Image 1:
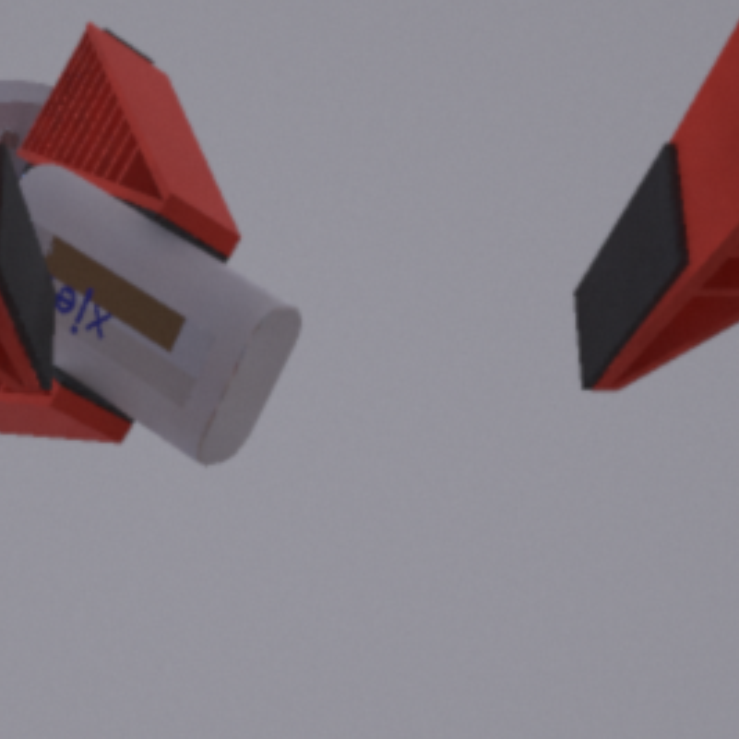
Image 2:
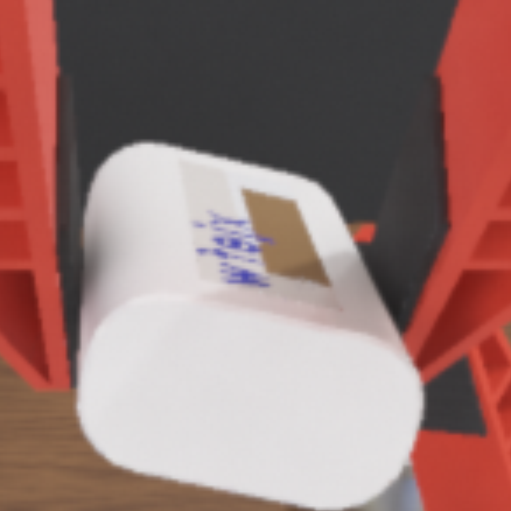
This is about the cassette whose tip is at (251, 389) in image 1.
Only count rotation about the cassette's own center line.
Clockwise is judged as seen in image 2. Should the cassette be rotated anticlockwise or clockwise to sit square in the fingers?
anticlockwise
